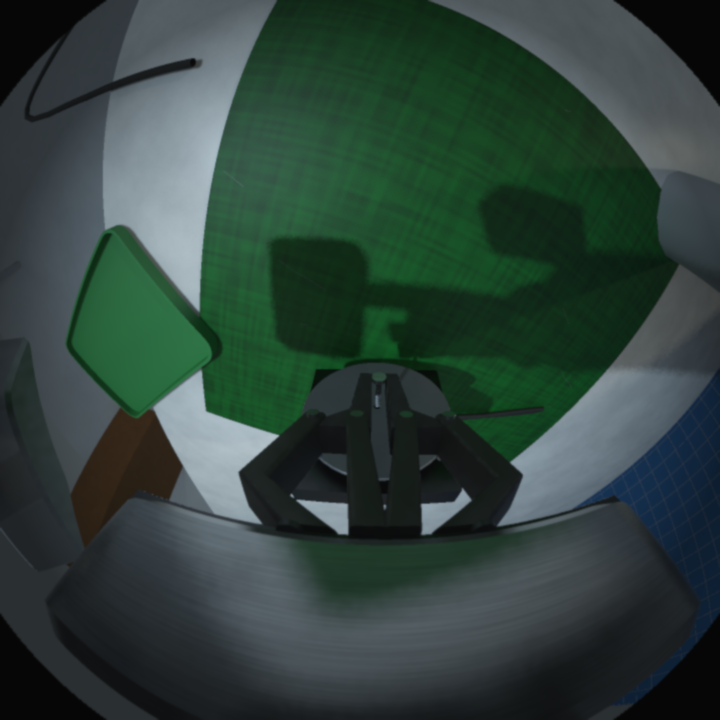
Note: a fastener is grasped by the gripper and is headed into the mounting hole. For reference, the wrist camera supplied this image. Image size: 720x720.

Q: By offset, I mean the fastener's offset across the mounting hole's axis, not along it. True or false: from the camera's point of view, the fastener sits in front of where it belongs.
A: True
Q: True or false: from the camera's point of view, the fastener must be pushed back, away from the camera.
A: True
